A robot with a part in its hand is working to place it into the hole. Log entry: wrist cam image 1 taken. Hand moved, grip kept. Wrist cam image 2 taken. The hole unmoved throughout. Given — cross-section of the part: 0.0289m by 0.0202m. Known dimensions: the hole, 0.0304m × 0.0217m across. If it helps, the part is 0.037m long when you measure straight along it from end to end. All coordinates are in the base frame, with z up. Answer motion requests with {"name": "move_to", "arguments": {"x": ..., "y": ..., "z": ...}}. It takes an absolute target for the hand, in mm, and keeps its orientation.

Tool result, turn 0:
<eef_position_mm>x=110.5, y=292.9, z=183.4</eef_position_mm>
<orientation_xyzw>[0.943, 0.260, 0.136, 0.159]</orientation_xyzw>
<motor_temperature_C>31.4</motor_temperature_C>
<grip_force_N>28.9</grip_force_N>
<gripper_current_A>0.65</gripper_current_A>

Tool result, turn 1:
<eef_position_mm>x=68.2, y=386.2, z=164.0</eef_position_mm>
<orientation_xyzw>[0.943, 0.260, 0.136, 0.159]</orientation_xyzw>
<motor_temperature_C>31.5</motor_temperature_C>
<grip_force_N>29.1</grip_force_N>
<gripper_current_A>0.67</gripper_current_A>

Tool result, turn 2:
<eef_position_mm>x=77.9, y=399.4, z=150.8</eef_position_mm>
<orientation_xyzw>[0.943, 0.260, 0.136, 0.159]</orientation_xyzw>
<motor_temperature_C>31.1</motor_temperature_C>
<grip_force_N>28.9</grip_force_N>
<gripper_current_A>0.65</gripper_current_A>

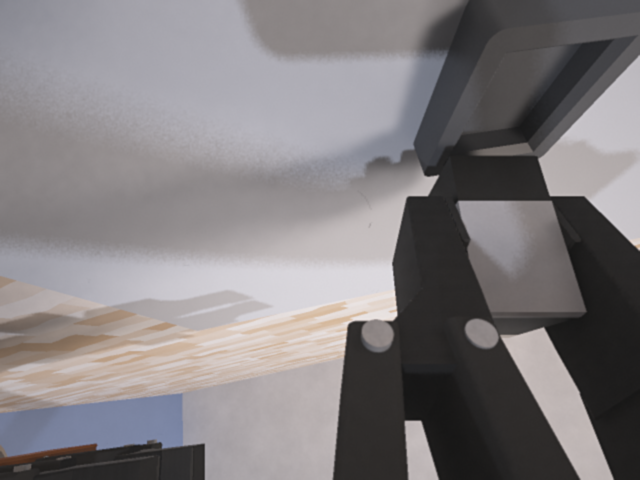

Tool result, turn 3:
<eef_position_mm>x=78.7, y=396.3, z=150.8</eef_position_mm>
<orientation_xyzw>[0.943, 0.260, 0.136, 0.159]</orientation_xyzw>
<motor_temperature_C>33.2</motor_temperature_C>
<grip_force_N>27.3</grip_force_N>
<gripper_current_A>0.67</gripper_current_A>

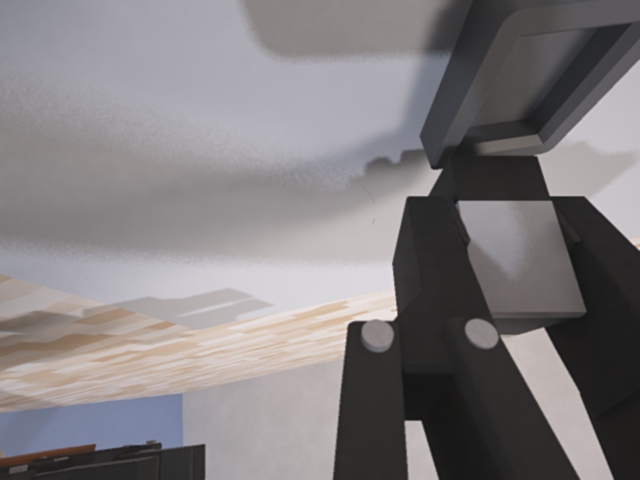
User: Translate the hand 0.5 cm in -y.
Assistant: {"name": "move_to", "arguments": {"x": 78.7, "y": 391.3, "z": 150.8}}
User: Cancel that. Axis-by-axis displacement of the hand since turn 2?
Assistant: x=0.8, y=-3.1, z=0.0
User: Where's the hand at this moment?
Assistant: x=78.7, y=396.3, z=150.8
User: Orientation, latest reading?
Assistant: [0.943, 0.260, 0.136, 0.159]
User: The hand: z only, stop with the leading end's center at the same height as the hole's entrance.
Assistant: {"name": "move_to", "arguments": {"x": 78.7, "y": 396.3, "z": 144.4}}
